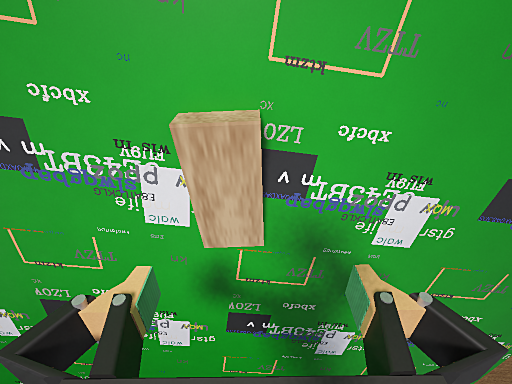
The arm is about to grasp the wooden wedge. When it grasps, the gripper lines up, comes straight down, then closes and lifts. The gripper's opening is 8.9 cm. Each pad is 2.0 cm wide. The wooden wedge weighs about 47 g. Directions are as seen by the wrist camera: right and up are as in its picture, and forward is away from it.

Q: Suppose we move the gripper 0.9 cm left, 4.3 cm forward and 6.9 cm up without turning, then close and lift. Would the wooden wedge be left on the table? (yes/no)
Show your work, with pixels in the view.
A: Open fingertips: [168, 147] and [310, 147]
Their height above the table: 1.6 cm
Way in: clear.
The fingers overlap it by 0.6 cm from their tips.
Width at the pads: 5.2 cm
Once gripped, the pads press on it head-on.
Weight: about 47 g
Center of mass: [224, 176], 2.6 cm horizontally from the middle of where it's gripped
The pads can hold that.
Answer: no
